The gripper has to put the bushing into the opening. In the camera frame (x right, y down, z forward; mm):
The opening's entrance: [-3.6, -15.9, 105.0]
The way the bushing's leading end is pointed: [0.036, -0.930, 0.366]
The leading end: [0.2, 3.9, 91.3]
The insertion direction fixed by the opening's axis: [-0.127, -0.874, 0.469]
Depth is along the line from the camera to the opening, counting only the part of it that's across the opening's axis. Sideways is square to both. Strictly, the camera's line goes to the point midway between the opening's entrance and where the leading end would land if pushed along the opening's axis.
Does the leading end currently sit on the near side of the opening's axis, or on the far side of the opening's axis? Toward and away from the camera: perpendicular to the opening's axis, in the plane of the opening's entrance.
Near side
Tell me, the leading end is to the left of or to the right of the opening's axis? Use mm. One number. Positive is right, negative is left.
+1
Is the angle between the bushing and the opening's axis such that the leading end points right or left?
Right
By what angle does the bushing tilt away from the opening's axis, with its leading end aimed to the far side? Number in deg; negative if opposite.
-6.2
